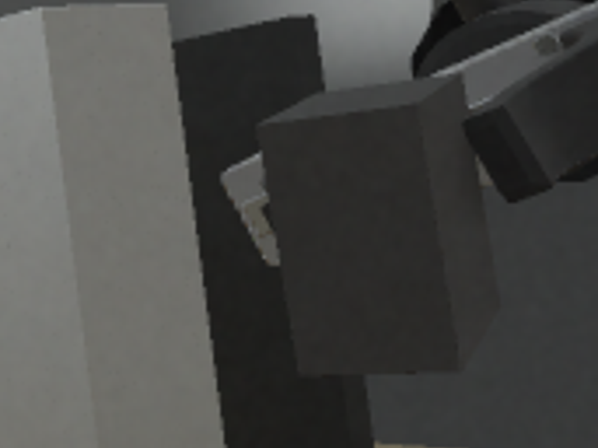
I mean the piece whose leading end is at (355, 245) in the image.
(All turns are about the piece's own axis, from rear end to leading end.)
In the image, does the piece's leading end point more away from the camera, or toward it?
Toward

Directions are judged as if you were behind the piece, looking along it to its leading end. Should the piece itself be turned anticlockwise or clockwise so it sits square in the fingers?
Clockwise

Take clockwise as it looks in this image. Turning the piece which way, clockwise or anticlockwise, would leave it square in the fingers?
Anticlockwise
